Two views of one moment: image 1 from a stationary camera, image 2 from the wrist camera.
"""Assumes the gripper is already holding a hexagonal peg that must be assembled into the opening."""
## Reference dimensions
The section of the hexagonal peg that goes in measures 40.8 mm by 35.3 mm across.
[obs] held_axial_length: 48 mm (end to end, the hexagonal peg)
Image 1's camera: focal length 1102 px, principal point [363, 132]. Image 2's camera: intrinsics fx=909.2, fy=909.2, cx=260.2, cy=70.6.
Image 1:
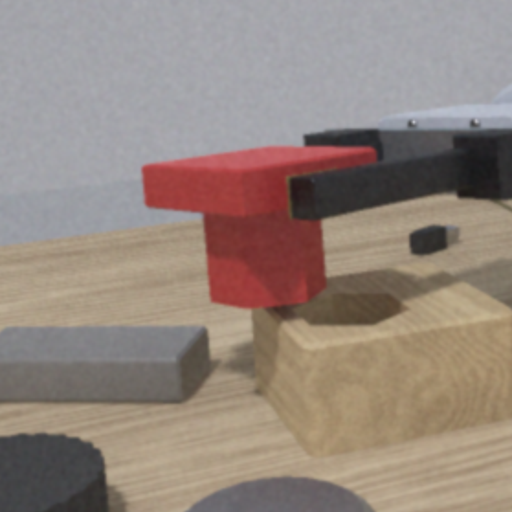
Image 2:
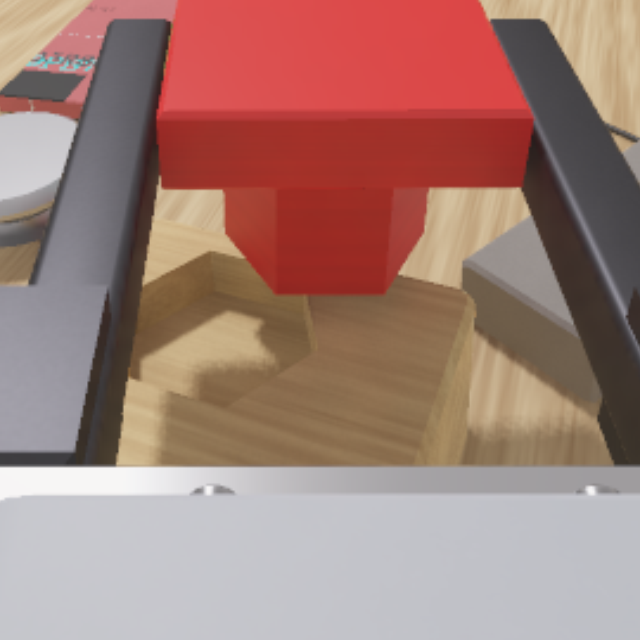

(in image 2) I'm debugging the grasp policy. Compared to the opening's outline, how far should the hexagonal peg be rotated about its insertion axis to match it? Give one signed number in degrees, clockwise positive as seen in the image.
24°
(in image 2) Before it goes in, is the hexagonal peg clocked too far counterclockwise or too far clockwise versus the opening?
counterclockwise
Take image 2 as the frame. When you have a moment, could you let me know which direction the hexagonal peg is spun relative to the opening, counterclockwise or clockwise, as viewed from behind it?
Counterclockwise
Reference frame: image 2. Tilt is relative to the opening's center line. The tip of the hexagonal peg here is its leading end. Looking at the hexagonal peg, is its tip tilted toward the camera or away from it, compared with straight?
away
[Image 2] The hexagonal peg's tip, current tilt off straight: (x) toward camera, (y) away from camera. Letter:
y
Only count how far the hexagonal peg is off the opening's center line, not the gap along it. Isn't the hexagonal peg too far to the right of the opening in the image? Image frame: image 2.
Yes
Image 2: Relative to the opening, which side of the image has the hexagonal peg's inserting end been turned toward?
Left
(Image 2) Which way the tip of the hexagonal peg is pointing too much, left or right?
It points too much to the left.
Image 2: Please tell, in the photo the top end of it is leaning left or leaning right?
right
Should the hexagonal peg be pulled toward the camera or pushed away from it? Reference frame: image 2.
pulled
